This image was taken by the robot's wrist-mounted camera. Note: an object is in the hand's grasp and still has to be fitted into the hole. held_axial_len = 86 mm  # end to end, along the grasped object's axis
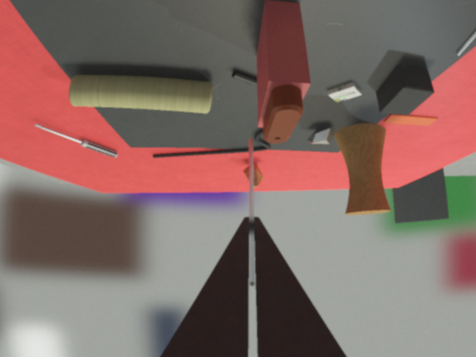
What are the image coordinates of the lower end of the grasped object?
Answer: [251, 139]
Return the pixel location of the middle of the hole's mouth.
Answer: [277, 138]
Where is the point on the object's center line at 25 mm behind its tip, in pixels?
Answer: [251, 179]
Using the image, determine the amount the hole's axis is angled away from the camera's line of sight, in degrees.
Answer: 70
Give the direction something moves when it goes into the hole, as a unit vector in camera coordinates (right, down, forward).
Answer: [-0.01, -0.98, 0.21]
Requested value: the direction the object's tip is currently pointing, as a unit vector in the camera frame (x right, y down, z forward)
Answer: [-0.01, -0.98, 0.21]
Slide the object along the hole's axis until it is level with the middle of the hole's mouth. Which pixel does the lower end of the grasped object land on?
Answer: [251, 136]
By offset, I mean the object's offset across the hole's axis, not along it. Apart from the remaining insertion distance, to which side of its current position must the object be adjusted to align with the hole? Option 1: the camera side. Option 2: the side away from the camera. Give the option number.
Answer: 2
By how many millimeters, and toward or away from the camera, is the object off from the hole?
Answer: 5 mm toward the camera.
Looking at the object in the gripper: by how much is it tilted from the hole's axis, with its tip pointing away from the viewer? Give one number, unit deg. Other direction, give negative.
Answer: 0
